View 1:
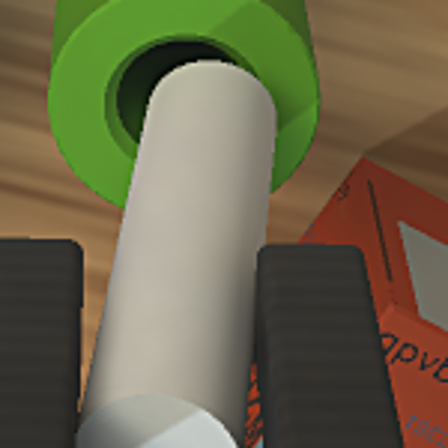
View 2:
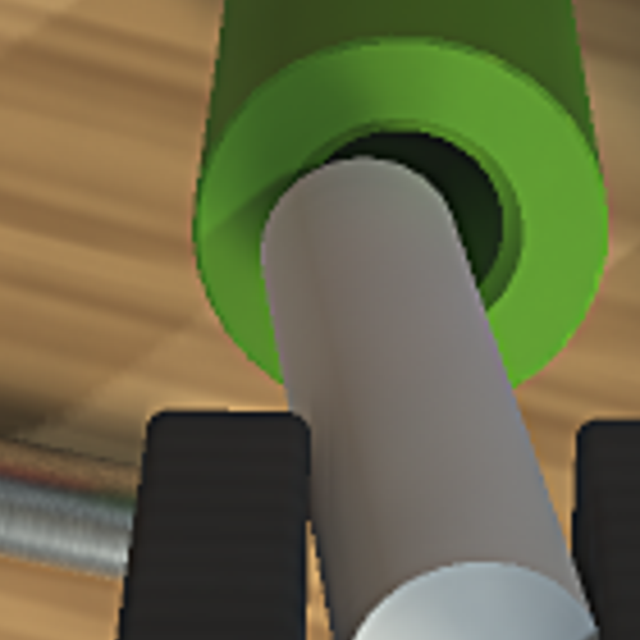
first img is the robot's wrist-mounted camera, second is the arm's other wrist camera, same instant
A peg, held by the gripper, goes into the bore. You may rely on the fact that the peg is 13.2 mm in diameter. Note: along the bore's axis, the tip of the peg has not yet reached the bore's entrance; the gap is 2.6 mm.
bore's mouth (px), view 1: (184, 106)
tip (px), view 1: (211, 118)
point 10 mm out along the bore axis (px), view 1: (186, 155)
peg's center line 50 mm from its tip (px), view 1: (160, 435)
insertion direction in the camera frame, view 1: [0.02, -0.37, 0.93]
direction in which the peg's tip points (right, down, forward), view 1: [0.13, -0.38, 0.91]
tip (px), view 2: (359, 250)
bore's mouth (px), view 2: (400, 233)
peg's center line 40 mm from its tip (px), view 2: (438, 547)
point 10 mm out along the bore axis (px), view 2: (401, 296)
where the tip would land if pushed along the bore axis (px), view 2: (359, 234)
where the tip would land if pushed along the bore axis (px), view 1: (211, 105)

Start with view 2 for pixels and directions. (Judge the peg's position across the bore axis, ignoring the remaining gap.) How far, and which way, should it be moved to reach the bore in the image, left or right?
2.8 mm right

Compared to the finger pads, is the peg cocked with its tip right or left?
left
